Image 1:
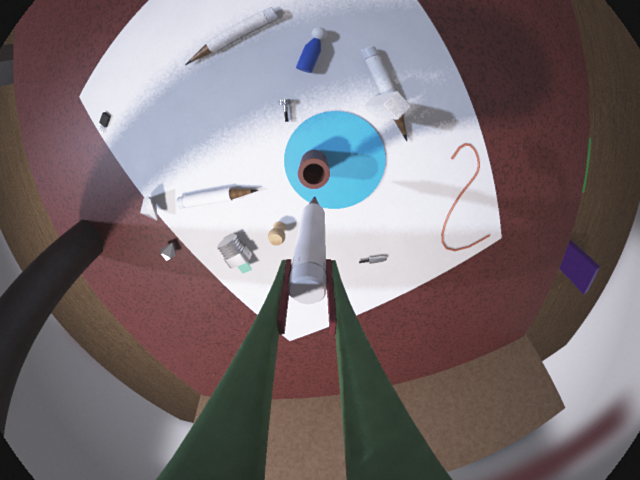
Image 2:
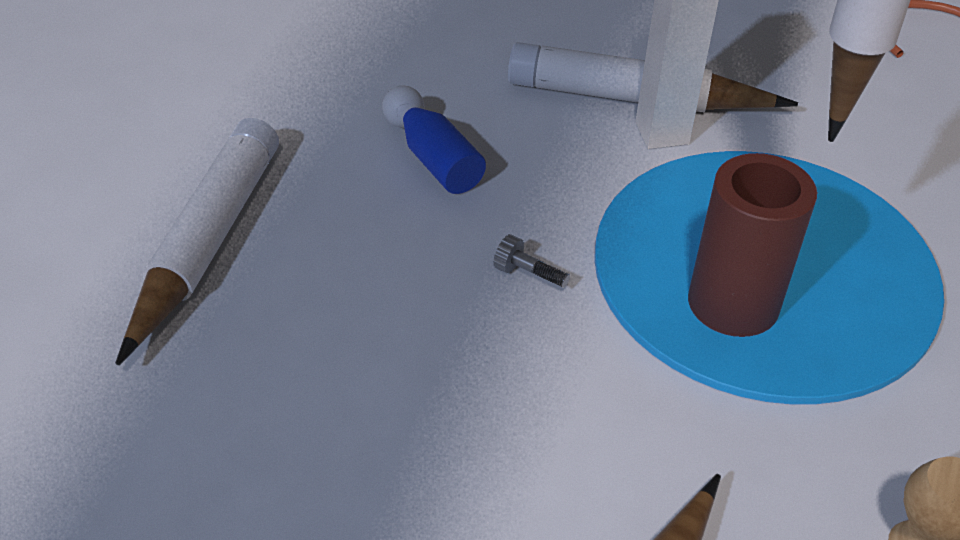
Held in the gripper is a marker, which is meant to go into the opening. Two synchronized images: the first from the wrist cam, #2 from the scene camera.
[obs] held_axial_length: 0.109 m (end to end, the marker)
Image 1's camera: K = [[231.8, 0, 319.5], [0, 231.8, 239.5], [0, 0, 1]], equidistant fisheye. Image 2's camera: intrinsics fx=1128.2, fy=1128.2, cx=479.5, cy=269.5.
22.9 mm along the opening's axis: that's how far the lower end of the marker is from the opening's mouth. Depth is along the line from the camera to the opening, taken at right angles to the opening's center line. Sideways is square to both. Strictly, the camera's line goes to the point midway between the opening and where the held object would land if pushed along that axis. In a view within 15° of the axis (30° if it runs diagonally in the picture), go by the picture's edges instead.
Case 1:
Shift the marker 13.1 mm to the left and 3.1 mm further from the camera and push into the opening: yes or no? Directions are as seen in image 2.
Yes. It's already straight, so go ahead.
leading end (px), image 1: [314, 197]
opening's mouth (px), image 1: [313, 174]
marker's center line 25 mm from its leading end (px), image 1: [313, 209]
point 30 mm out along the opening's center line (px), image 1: [313, 184]
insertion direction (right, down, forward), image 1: [-0.02, -0.52, 0.85]
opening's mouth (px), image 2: [766, 185]
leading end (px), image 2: [830, 140]
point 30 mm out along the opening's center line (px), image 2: [789, 99]
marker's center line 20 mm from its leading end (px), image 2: [849, 79]
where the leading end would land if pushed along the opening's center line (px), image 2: [810, 203]
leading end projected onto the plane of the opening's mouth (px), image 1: [314, 188]
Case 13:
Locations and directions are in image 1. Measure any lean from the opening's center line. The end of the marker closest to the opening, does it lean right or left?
It leans right.
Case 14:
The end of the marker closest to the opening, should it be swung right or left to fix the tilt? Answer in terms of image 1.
It should be swung left.
